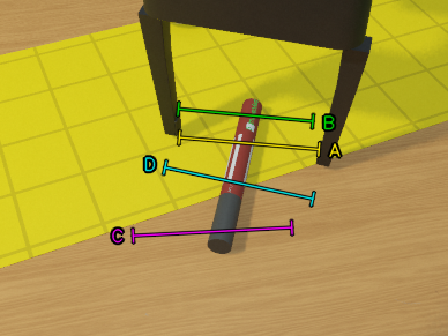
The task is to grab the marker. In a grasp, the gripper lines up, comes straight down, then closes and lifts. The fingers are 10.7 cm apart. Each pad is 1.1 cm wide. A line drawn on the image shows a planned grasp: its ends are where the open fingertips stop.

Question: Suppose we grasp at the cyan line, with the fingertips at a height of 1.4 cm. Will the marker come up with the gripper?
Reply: No.
